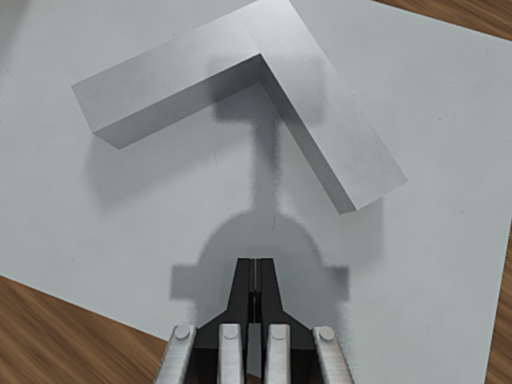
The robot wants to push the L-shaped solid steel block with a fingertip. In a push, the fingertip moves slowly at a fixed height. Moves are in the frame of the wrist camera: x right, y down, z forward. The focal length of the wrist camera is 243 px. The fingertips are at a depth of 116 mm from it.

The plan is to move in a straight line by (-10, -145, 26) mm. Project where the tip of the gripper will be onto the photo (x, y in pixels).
(238, 10)

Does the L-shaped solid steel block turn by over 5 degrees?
Yes.
